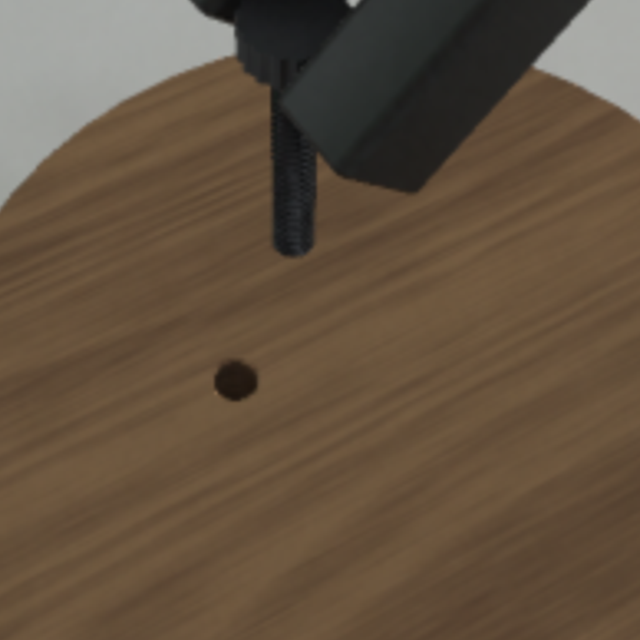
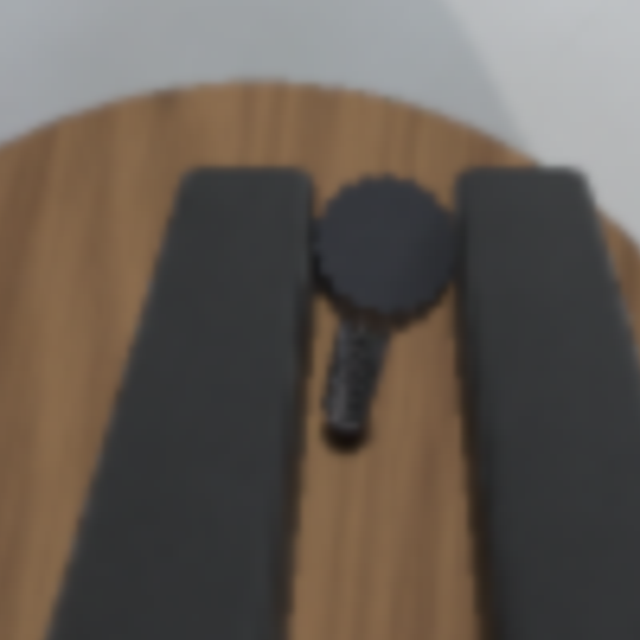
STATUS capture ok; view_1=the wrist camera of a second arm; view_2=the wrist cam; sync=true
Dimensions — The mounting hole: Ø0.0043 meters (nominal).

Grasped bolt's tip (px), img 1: (293, 242)
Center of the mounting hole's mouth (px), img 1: (235, 379)
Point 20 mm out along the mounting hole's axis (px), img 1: (231, 272)
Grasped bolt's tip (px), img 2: (346, 403)
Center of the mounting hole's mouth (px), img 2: (346, 427)
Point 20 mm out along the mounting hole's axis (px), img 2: (343, 307)
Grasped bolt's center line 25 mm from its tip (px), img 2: (383, 255)
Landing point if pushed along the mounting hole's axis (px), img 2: (349, 511)
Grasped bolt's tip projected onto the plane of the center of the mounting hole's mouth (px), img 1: (291, 342)
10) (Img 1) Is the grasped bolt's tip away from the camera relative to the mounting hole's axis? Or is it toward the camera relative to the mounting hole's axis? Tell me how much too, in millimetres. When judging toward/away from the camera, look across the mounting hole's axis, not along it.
Away, 4.0 mm
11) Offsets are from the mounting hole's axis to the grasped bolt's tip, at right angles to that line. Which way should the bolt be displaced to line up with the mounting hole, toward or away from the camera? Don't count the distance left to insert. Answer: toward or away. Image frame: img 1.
toward
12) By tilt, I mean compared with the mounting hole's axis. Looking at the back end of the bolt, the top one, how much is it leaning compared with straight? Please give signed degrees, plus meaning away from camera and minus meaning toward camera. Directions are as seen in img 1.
+7°
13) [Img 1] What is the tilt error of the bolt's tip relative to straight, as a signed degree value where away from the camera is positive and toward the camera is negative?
-7°
